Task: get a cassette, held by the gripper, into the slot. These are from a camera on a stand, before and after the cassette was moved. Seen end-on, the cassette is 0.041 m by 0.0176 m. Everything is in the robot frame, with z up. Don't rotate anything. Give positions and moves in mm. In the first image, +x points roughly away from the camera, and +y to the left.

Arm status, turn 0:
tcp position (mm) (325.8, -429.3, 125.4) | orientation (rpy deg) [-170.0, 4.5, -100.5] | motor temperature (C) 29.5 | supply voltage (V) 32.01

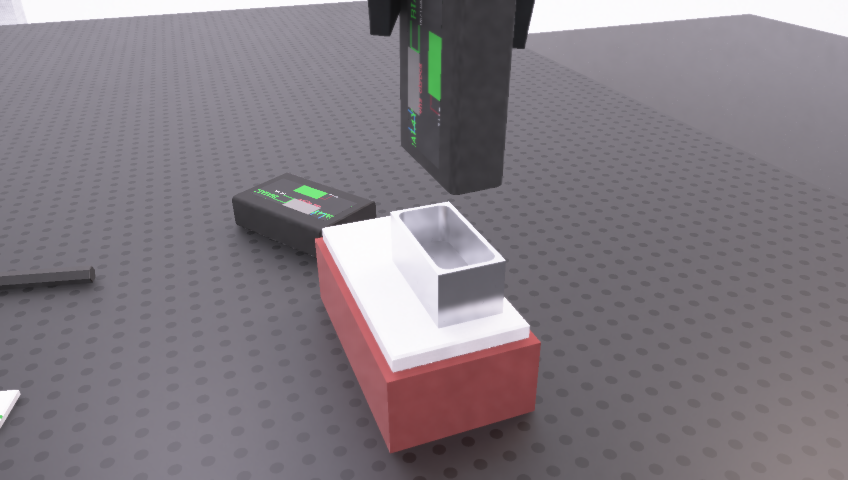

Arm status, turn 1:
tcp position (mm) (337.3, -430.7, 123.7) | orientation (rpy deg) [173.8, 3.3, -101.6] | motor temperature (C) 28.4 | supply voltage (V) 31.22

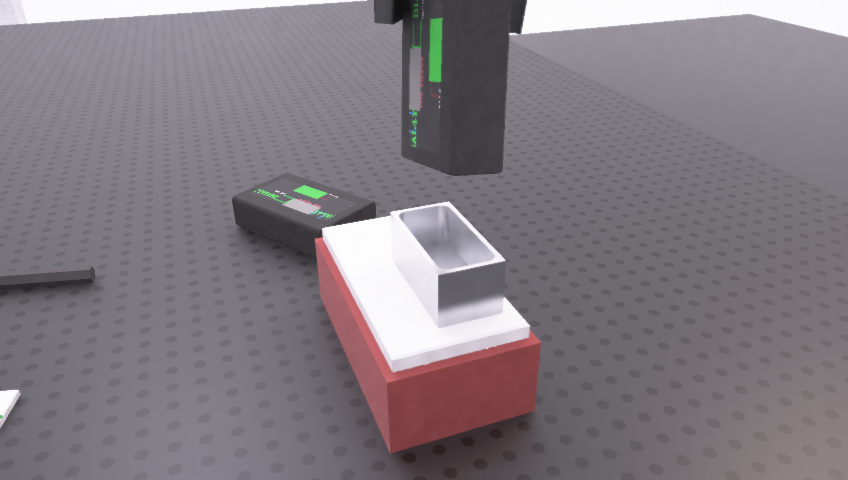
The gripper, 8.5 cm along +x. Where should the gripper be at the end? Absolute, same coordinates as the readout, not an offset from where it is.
(422.3, -430.7, 123.7)

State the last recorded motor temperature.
28.4 C
